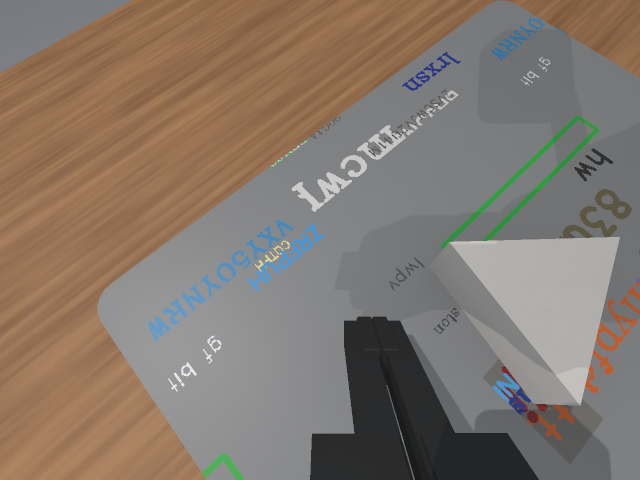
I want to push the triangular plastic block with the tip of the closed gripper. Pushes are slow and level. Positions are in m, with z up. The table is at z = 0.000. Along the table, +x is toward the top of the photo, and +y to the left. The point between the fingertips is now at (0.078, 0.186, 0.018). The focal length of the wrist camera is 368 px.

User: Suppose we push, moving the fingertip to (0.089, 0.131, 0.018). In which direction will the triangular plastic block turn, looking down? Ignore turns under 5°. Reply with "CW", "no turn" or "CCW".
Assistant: no turn
